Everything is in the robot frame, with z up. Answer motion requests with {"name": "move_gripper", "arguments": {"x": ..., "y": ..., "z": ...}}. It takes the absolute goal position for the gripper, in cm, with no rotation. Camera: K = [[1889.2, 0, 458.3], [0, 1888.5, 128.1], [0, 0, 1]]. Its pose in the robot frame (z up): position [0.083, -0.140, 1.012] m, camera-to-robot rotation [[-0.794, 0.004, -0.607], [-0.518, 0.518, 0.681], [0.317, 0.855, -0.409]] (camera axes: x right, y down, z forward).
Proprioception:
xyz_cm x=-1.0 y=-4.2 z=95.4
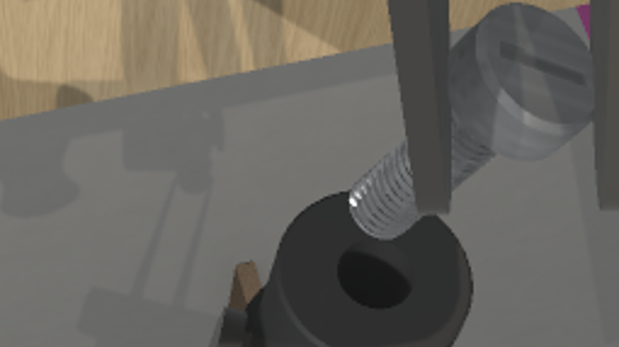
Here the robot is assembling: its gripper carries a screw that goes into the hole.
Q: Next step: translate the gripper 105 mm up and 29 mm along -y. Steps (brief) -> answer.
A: Now at x=-1.0 y=-4.2 z=95.4
Move by x=0.0 y=-2.9 z=10.5
x: -1.0 + 0.0 = -1.0
y: -4.2 - 2.9 = -7.1
z: 95.4 + 10.5 = 105.9
Answer: {"name": "move_gripper", "arguments": {"x": -1.0, "y": -7.1, "z": 105.9}}
